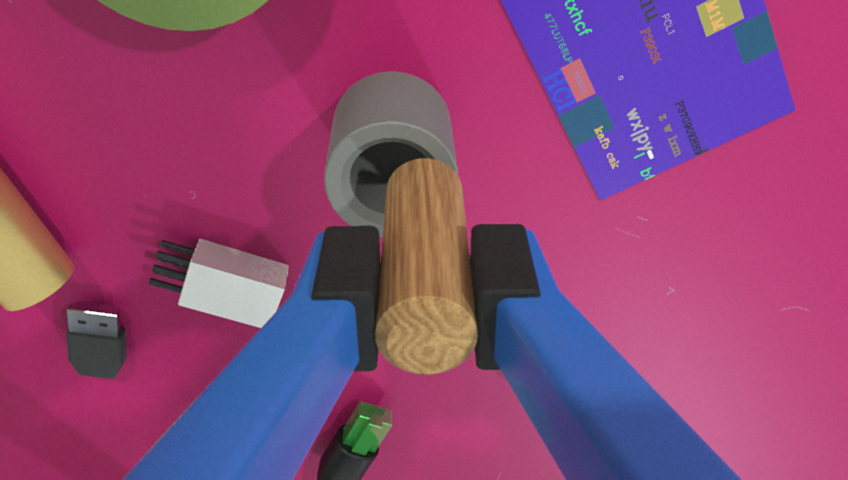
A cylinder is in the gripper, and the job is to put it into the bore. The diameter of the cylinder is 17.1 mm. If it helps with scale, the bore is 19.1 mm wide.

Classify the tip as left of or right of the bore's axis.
right
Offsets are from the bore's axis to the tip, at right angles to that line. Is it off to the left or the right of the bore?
right
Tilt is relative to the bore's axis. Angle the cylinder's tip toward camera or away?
toward
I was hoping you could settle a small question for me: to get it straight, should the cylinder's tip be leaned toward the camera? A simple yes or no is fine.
Yes
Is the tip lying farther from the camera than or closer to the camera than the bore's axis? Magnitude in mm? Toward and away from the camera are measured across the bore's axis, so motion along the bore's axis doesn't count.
farther, 1 mm
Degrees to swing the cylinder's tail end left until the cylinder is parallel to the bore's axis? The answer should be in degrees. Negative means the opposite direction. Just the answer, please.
-1
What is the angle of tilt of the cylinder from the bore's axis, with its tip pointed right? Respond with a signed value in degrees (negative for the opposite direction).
1
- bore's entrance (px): (391, 183)
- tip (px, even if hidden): (424, 188)
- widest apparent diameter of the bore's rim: 84 px
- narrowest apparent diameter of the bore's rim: 73 px
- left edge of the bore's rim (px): (349, 184)
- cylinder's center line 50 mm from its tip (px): (426, 331)
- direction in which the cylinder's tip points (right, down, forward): [-0.01, -0.54, 0.84]
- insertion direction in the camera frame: [-0.03, -0.57, 0.82]
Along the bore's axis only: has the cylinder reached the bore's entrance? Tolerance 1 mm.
yes
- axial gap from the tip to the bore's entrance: 0 mm
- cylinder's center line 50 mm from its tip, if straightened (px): (433, 339)
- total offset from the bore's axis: 8 mm
